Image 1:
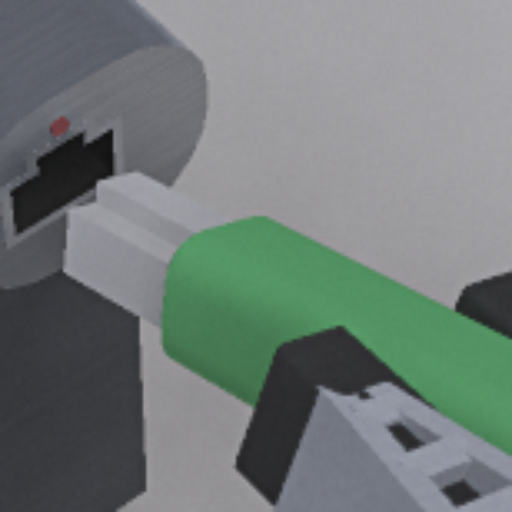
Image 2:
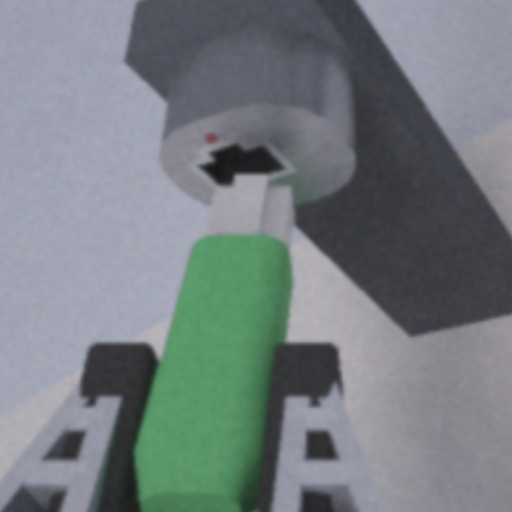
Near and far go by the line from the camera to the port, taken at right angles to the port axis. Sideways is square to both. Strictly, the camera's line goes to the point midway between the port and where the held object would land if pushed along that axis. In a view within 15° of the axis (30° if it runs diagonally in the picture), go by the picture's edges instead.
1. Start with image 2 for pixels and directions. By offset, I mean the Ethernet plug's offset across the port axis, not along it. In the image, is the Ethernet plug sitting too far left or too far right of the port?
Right
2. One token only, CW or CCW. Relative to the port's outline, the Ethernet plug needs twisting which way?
CCW
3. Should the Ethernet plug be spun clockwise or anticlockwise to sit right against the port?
anticlockwise
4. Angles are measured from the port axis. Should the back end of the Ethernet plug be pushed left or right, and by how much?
Right, 4.7°
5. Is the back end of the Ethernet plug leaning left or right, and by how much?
Left, 4.7°
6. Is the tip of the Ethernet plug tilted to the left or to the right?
The tip is tilted to the right.
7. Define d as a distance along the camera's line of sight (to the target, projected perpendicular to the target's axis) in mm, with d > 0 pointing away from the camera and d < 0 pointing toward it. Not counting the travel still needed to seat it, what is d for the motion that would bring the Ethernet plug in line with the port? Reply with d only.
-1.4
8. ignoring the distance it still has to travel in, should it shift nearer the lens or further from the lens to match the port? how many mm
nearer the lens, 1.4 mm
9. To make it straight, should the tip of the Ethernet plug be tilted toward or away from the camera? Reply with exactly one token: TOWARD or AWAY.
TOWARD
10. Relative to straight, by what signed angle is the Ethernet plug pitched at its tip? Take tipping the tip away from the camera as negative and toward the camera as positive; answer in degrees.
-17.7°
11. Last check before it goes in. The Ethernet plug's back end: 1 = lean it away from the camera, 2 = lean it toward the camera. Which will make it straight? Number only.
1
